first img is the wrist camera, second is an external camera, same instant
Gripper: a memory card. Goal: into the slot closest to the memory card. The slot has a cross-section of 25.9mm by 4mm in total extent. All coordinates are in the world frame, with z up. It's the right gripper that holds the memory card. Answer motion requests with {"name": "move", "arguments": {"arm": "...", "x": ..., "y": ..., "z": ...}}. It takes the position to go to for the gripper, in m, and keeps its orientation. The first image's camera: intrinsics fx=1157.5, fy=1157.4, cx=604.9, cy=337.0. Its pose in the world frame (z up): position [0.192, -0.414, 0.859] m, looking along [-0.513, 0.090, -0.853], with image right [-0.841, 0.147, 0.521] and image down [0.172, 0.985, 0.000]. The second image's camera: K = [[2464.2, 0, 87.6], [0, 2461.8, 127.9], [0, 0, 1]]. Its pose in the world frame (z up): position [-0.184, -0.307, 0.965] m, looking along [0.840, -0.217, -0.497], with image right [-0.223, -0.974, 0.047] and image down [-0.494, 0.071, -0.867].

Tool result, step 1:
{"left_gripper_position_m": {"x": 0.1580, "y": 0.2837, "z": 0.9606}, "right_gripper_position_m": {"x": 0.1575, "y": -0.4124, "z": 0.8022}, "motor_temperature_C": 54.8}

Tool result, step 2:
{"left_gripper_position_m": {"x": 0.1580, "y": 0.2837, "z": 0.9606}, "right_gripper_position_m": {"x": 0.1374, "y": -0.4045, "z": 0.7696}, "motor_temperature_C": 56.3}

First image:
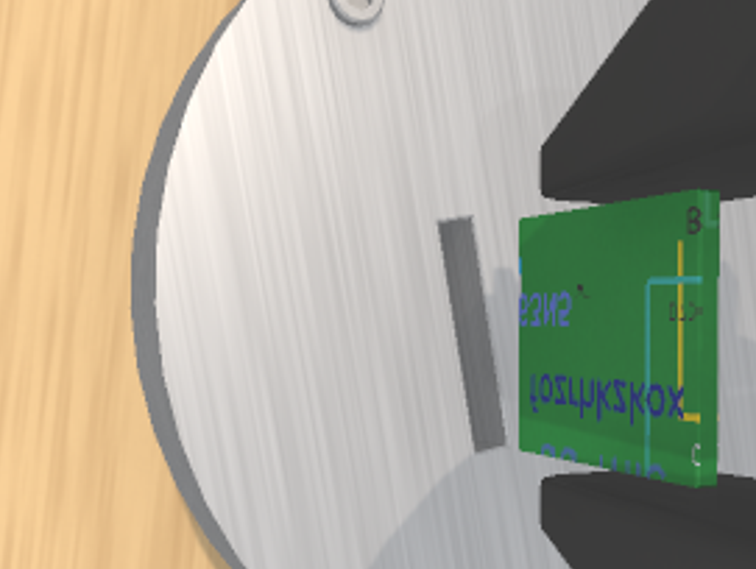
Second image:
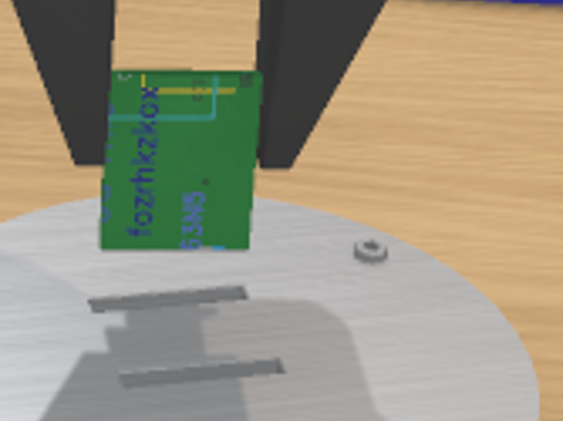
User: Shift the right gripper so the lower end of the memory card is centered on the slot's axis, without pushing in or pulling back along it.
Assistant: {"name": "move", "arguments": {"arm": "right", "x": 0.1385, "y": -0.4046, "z": 0.7696}}
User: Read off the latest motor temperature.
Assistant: 56.3 C
